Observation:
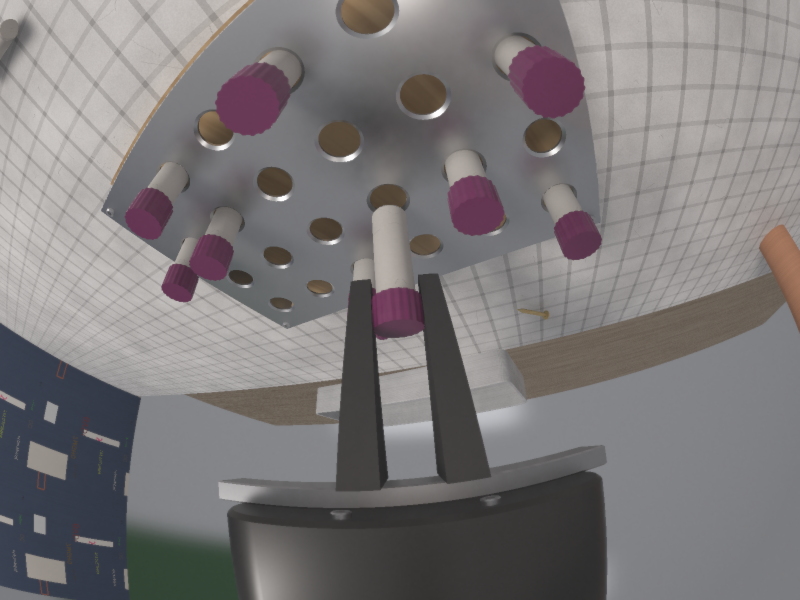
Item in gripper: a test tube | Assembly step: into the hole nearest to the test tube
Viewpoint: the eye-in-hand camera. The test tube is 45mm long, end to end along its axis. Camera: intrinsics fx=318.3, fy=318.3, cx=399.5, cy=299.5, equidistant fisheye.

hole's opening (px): (388, 200)
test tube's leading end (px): (388, 215)
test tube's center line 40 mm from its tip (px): (397, 313)
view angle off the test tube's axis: 49 degrees
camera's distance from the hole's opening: 12.0 cm
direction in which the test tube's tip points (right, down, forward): [-0.09, -0.90, 0.44]
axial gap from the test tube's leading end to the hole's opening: 3.5 mm
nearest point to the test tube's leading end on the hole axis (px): (388, 206)
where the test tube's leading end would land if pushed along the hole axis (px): (388, 209)
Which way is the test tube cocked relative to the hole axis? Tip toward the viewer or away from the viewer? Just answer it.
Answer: toward
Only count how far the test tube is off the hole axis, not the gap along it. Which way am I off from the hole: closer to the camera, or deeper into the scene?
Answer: Deeper into the scene.
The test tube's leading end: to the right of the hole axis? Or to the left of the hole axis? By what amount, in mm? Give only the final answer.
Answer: right, 0.1 mm
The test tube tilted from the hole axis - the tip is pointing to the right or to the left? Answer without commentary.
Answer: left
